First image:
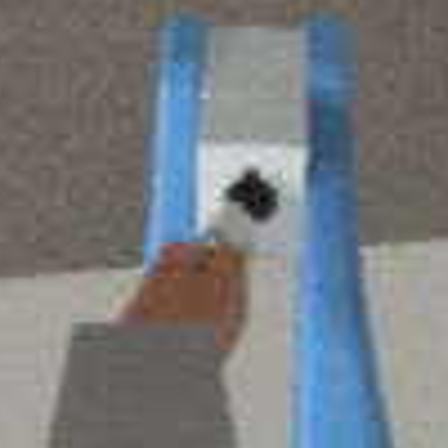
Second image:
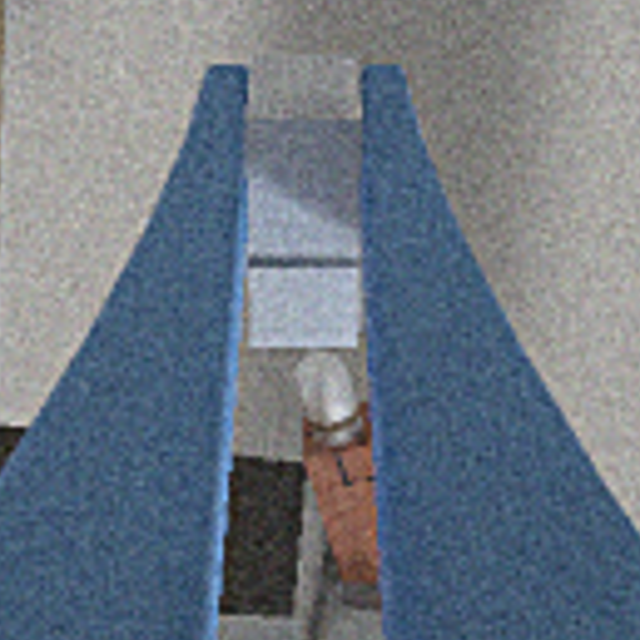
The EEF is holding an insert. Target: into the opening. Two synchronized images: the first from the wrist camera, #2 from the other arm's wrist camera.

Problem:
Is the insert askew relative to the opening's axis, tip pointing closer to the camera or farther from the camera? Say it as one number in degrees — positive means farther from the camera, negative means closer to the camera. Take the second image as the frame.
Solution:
2
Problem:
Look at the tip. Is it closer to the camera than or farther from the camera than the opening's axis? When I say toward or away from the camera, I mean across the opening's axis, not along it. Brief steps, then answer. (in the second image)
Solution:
The second image: tip at x=318, y=367, opening at x=304, y=311
The first image: tip at x=233, y=231, opening at x=250, y=200
Let g be the gap along the axis, d the offset away from the second image's camera, and s the offset to the right in the second image
s ≈ 1.6 mm
In the second image it looks 6.2 mm out along the axis: 0.83 g - 0.56 d = 6.2
In the first image it looks 3.1 mm out along the axis: 0.52 g - 0.85 d + 0.02 s = 3.1
Solving: g = 8.6 mm, d = 1.6 mm
Answer: farther
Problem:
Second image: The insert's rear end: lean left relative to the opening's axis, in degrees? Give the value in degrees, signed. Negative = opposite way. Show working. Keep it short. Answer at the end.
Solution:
Tip at x=318, y=367
20 mm back along its center line: x=362, y=505
If it were straight, that would be at x=318, y=505
The difference has a component of 43.7 px right
At about 8.5 px/mm, that's 43.7 / 8.5 = 5.1 mm
Its rear end leans asin(5.1 / 20) = 15° that way, so its tip points left
Answer: -15
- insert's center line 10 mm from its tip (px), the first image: x=204, y=286
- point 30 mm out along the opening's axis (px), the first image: x=242, y=369
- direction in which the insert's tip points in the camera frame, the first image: [0.32, -0.63, 0.71]
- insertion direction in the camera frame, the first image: [0.06, -0.63, 0.77]
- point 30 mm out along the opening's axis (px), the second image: x=305, y=524
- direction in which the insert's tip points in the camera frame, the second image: [-0.26, -0.88, -0.40]
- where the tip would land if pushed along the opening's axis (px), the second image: x=318, y=302
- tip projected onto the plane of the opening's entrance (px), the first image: x=236, y=186
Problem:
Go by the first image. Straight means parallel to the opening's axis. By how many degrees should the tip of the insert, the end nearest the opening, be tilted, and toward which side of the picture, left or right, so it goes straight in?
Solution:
15° to the left
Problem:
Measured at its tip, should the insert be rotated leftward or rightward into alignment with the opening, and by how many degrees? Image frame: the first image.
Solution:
Leftward, 15°
